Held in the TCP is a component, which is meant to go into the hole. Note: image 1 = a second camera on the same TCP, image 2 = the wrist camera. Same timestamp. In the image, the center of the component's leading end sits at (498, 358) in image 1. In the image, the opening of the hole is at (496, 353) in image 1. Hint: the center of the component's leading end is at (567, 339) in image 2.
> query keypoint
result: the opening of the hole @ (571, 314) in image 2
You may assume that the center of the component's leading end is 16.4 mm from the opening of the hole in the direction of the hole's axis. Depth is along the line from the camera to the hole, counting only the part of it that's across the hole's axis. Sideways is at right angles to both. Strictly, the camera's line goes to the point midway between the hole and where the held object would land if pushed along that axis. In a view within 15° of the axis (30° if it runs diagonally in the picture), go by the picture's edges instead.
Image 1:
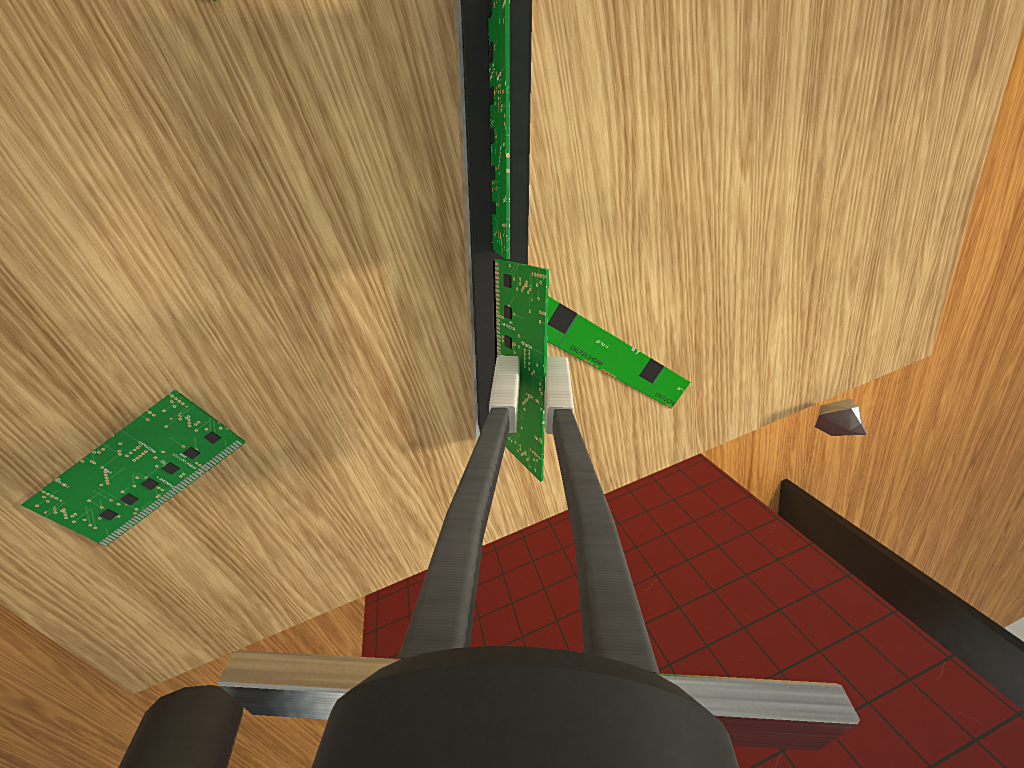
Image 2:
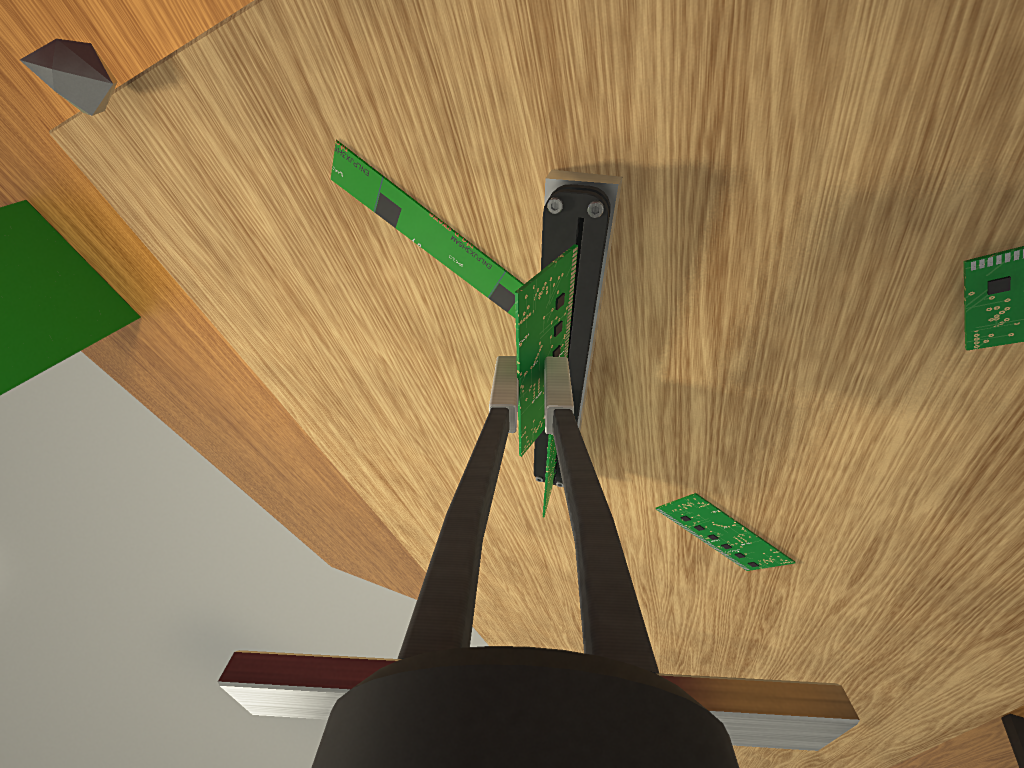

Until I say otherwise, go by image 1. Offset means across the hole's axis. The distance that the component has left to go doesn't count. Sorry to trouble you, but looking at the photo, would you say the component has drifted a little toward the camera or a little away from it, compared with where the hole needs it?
toward
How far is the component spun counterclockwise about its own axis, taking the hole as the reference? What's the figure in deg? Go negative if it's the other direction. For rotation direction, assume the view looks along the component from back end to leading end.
0
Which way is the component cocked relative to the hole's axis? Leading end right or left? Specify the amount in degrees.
Left, 18 degrees
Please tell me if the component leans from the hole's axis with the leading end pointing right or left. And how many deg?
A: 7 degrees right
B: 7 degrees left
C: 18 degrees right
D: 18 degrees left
D
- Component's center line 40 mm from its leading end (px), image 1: (542, 386)
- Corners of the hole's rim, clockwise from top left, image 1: (493, 265), (497, 264), (500, 427), (496, 427)
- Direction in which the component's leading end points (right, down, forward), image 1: [-0.49, -0.35, 0.80]
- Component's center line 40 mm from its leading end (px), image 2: (521, 389)
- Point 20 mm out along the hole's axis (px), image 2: (563, 338)
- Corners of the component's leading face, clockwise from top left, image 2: (574, 249), (577, 250), (563, 403), (560, 402)
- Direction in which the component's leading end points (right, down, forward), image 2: [0.58, -0.59, 0.56]
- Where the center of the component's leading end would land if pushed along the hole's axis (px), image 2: (573, 320)
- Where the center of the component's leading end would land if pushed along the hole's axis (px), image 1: (493, 348)
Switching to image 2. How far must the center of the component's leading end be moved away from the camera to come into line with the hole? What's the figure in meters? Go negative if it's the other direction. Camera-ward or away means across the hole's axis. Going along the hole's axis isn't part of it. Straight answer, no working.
-0.0030
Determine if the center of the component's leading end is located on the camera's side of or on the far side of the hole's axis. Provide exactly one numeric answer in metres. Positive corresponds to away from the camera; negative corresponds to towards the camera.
+0.0030
